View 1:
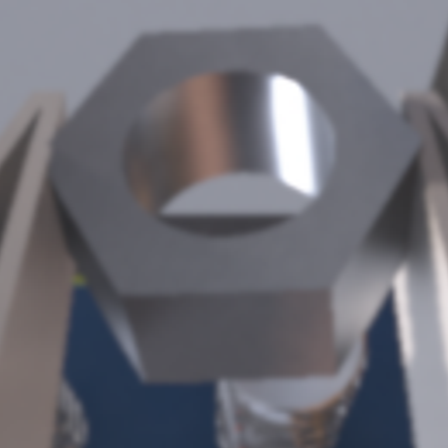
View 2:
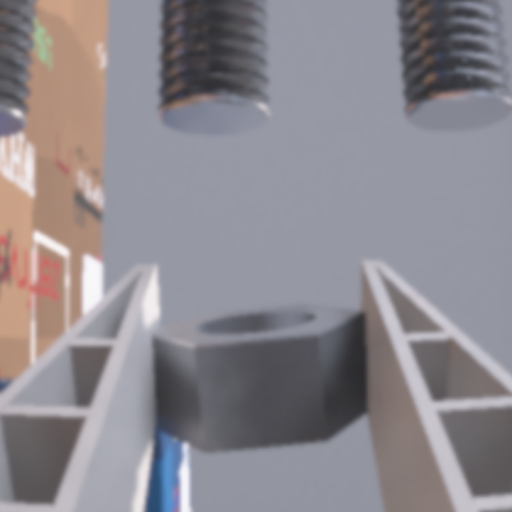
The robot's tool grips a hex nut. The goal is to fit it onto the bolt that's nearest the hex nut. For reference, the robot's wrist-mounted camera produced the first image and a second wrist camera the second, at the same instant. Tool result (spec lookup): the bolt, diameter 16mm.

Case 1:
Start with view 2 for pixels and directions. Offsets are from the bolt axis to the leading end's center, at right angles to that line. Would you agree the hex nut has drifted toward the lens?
No

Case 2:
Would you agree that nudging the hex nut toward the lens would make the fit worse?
No

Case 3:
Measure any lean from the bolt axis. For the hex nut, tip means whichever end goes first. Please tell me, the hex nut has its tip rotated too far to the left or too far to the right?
Too far to the left.

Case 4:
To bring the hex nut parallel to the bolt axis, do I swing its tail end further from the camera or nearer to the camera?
Nearer
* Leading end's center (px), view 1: (241, 249)
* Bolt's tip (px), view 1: (291, 341)
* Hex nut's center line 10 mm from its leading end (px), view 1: (231, 178)
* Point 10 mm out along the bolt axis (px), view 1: (295, 315)
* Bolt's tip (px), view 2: (213, 120)
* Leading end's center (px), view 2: (254, 322)
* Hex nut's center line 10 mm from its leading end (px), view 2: (262, 394)
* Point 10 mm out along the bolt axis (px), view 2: (214, 190)
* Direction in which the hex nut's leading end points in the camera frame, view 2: [-0.10, -0.99, 0.06]
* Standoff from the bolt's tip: 28.1 mm
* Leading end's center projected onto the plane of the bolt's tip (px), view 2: (251, 121)
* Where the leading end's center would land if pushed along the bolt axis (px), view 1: (240, 335)

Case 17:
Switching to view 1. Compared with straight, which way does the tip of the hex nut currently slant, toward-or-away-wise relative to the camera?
Toward the camera

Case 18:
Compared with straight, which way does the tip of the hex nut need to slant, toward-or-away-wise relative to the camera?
Away from the camera
